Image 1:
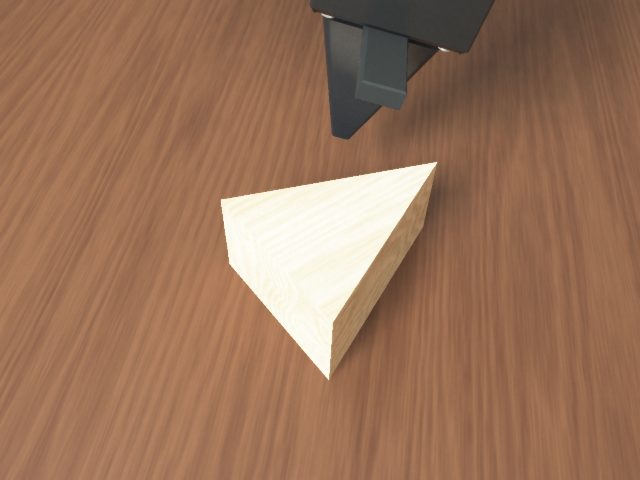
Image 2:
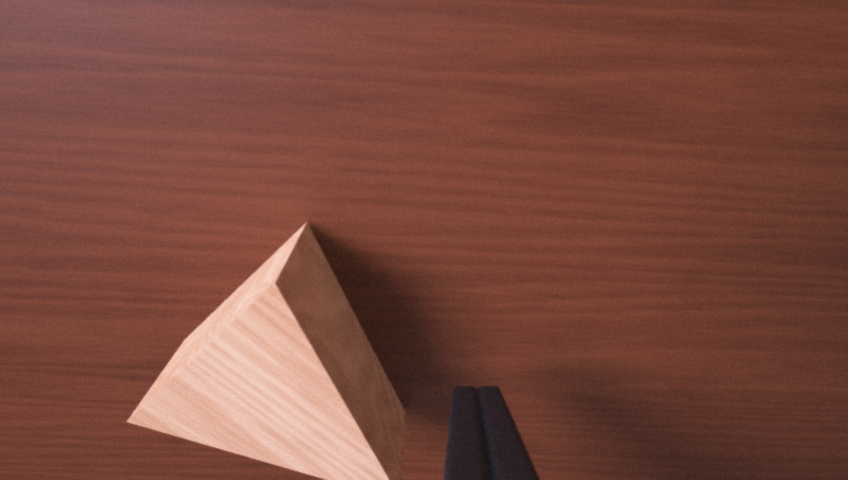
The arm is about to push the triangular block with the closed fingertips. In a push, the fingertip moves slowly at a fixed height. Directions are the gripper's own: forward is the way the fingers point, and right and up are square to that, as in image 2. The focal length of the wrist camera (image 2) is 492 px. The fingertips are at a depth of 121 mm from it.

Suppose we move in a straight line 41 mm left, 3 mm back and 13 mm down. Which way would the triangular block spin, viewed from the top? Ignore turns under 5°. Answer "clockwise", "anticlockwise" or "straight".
clockwise

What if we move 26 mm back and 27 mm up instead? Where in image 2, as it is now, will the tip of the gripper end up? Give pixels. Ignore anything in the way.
(501, 428)

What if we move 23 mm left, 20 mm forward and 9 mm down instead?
(387, 350)

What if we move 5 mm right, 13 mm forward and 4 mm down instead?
(488, 359)

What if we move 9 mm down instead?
(472, 413)

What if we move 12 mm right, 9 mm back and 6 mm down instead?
(526, 440)
